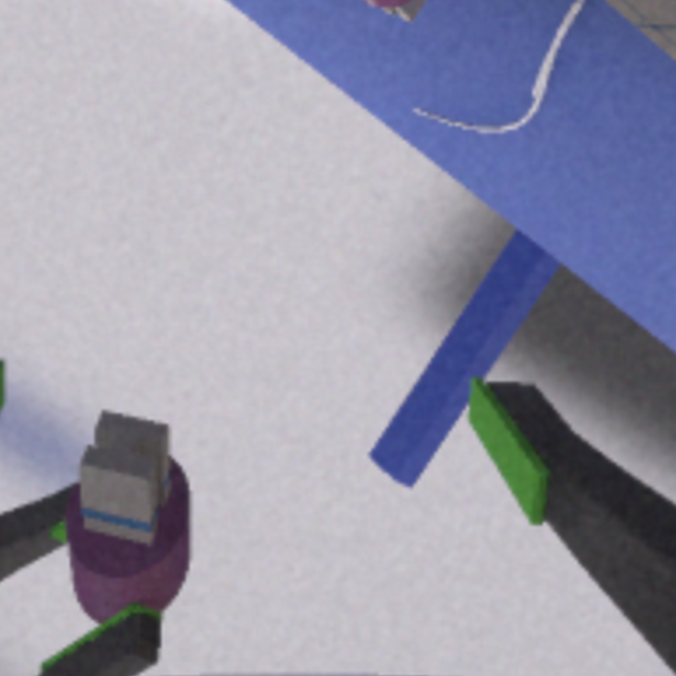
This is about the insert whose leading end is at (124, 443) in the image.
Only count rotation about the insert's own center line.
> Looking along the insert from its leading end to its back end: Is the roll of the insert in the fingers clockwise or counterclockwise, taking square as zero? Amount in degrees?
clockwise, 18°

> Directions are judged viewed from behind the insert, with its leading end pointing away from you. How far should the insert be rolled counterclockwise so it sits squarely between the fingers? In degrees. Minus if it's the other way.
-18

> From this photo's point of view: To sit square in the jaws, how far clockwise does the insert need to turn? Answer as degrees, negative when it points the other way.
-18
